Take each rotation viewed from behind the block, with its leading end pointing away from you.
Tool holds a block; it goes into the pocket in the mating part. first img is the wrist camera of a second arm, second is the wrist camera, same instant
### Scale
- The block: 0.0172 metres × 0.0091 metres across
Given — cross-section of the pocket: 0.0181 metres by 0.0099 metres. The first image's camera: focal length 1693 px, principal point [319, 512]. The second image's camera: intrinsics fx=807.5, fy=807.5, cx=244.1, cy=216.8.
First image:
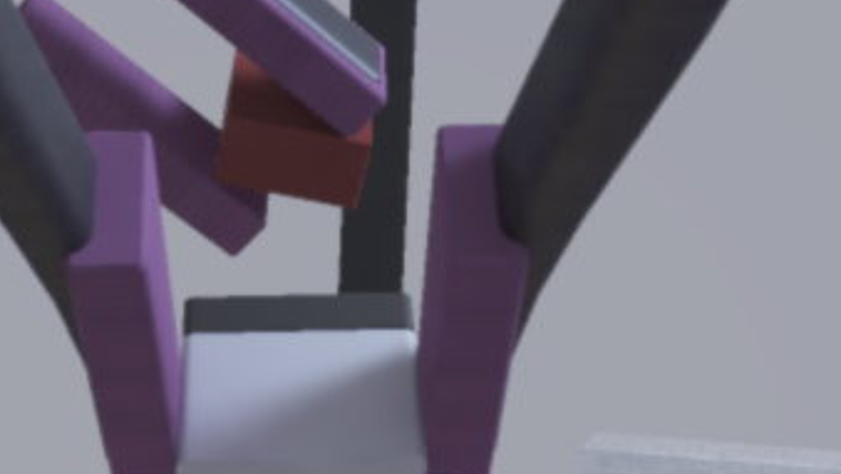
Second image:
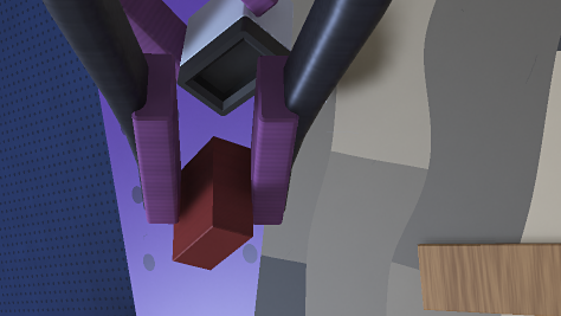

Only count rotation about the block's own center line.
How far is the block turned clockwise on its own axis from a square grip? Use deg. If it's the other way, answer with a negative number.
29

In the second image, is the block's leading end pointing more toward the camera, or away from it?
Away

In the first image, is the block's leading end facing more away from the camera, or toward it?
Toward

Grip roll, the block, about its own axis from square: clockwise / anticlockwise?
Clockwise
